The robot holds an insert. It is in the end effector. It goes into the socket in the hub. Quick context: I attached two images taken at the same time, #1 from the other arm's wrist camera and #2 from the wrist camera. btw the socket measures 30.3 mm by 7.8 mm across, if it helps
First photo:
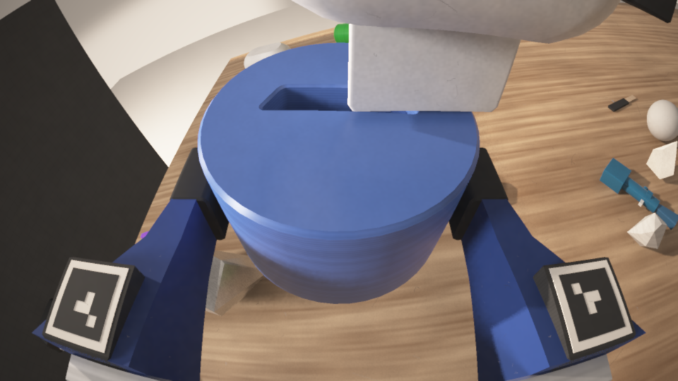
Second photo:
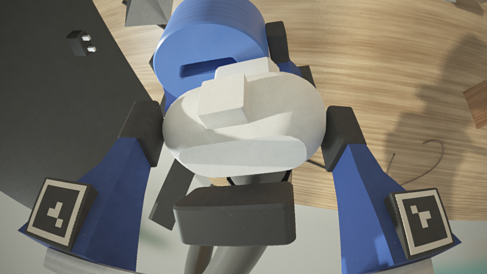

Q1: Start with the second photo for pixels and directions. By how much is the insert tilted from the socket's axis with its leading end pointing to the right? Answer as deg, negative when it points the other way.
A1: 1
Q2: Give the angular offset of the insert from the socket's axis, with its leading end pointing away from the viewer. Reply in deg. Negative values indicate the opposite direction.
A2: 2
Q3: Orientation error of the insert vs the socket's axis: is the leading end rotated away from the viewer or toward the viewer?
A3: away
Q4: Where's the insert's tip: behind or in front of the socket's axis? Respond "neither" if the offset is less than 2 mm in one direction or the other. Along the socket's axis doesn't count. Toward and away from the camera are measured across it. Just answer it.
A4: in front
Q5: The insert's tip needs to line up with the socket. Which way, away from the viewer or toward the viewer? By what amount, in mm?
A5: 3.4 mm away
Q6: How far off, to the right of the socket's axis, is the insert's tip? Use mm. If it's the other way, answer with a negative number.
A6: 16.2
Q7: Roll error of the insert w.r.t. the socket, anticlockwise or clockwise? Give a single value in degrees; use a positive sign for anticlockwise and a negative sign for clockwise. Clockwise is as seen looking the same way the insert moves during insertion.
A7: 6
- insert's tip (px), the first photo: (423, 99)
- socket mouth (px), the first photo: (339, 96)
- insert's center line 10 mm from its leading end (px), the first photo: (431, 55)
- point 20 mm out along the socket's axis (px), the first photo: (338, 2)
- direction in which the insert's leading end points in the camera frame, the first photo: [0.00, 0.62, 0.78]
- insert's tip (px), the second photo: (244, 67)
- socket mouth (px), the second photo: (208, 67)
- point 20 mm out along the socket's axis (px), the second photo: (202, 101)
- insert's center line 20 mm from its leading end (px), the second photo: (243, 100)
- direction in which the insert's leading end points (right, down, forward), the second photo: [0.02, -0.83, 0.55]
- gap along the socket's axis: 1.5 mm
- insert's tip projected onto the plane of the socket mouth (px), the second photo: (244, 65)
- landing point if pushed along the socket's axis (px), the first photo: (421, 105)
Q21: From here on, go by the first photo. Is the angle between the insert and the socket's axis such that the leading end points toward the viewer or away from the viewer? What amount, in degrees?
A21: 2 degrees toward
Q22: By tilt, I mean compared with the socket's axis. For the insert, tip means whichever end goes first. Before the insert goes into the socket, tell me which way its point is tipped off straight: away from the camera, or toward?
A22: Toward
